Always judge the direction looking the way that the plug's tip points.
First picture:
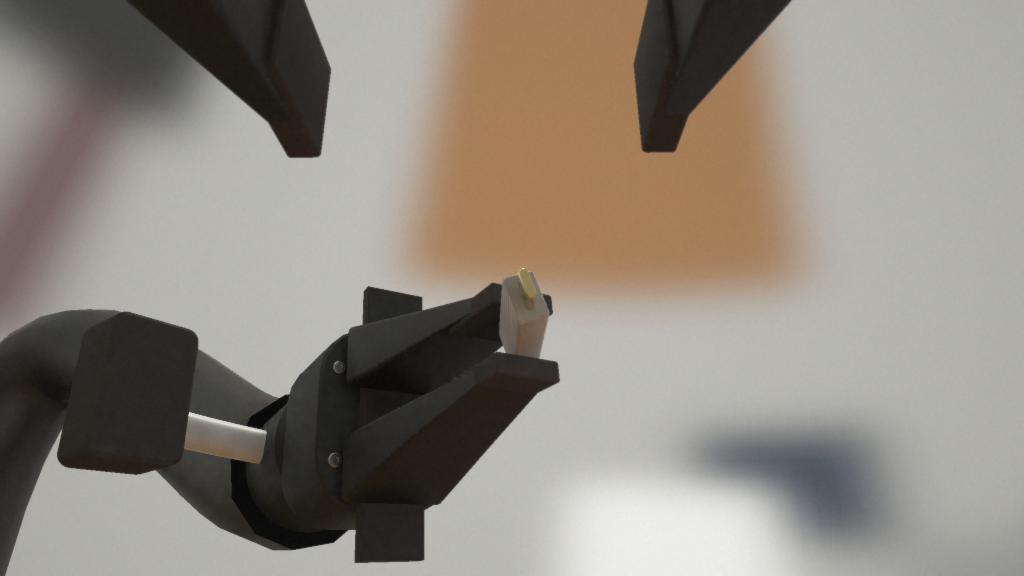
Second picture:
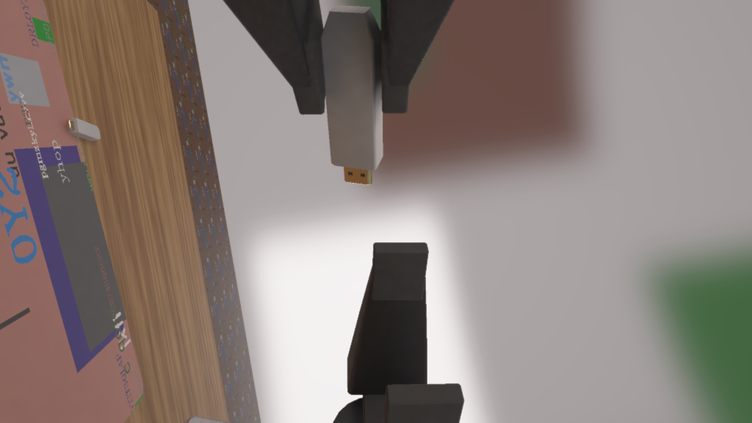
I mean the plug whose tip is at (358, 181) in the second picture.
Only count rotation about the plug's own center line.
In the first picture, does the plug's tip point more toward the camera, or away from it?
toward
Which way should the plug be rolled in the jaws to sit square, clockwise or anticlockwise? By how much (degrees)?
15.1° anticlockwise
